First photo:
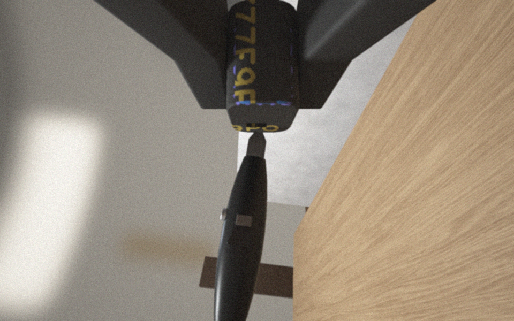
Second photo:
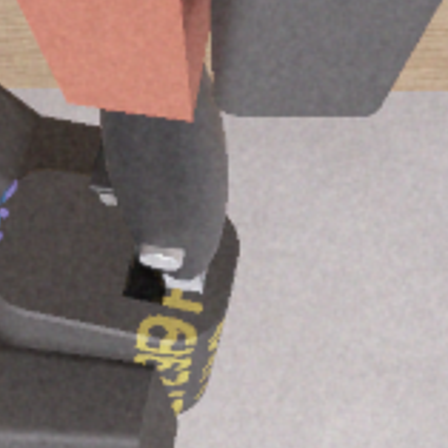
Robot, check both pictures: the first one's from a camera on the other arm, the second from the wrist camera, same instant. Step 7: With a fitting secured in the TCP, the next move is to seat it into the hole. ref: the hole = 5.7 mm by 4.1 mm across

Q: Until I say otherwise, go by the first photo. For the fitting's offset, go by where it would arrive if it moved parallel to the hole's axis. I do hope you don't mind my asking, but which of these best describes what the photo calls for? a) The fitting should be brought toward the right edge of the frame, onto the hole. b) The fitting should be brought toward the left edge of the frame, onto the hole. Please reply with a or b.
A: b

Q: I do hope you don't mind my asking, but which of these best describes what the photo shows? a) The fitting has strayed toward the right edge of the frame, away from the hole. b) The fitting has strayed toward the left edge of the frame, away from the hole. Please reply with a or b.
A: a

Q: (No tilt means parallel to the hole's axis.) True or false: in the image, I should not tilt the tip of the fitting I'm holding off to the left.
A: False

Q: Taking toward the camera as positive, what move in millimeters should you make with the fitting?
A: 4.1 mm

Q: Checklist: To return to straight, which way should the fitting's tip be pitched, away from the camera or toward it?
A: The tip should be pitched 6° toward the camera.

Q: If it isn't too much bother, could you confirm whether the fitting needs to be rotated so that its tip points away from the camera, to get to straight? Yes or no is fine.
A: No
